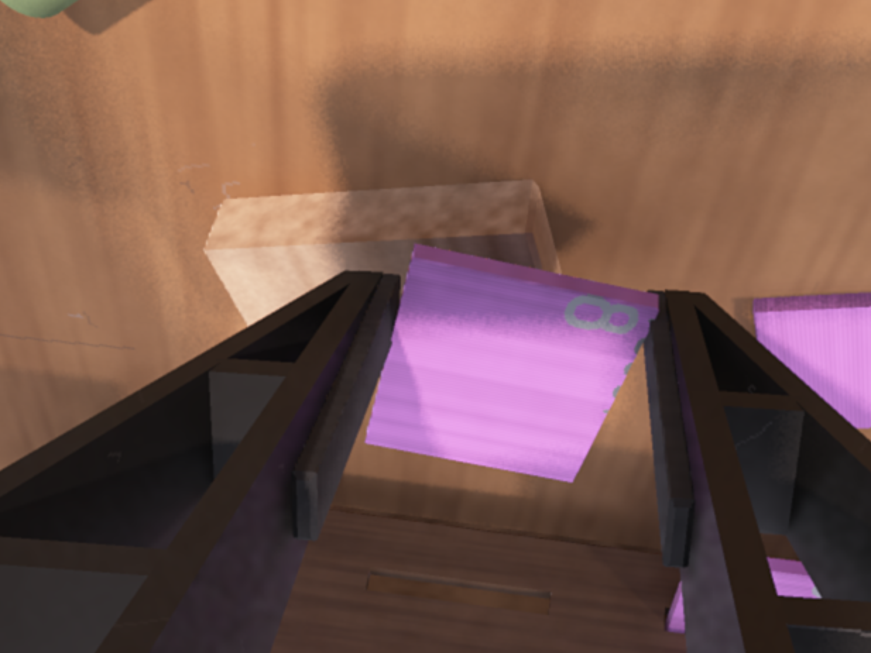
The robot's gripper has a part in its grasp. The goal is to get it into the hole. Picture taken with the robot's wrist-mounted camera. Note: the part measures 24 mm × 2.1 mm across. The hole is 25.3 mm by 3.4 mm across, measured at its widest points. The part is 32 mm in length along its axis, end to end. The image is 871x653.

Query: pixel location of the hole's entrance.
x=458, y=590
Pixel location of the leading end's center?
x=470, y=455
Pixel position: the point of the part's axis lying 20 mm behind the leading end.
x=509, y=351
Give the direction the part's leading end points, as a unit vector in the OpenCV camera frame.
[-0.22, 0.66, 0.72]
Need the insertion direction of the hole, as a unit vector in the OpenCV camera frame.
[-0.05, 0.66, 0.75]
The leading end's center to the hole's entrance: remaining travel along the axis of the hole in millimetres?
36.6 mm
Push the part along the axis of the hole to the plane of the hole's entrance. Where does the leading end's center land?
x=462, y=596
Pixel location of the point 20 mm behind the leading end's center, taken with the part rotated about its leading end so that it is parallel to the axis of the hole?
x=476, y=352
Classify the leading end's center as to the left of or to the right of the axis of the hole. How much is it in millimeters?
Right, 0.6 mm
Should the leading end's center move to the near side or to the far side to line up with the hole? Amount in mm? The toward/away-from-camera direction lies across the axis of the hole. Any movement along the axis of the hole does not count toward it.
Far side, 0.8 mm
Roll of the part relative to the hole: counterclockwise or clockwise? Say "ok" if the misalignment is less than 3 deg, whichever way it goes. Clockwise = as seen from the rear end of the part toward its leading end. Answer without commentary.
ok
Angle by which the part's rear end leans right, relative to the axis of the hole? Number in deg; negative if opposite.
+10
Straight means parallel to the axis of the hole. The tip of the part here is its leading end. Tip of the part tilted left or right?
Left
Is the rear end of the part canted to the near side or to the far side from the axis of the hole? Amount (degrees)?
Far side, 2 deg
